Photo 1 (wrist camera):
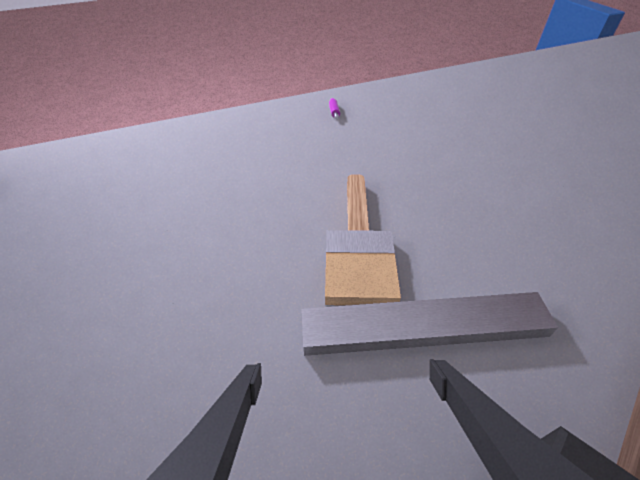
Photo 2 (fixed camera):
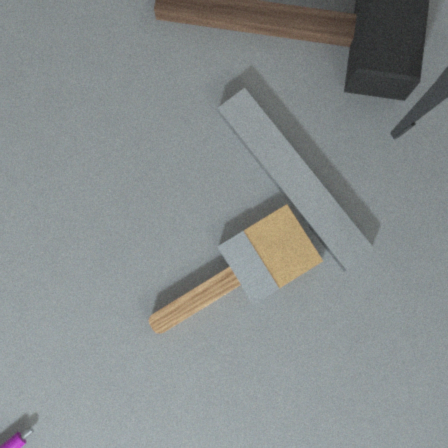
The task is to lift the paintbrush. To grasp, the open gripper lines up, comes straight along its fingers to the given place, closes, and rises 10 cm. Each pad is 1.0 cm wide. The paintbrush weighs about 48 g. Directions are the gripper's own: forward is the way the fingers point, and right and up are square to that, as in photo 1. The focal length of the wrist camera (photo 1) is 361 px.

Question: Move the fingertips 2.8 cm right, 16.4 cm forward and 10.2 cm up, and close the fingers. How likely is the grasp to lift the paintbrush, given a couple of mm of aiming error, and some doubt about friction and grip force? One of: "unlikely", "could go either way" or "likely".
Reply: unlikely

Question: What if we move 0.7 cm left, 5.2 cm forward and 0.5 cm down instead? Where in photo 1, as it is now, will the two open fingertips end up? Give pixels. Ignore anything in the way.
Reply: (263, 338) and (390, 335)

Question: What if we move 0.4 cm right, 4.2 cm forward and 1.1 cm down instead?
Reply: (281, 355) and (413, 352)

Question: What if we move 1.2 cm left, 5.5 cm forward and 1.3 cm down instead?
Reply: (257, 349) and (382, 346)
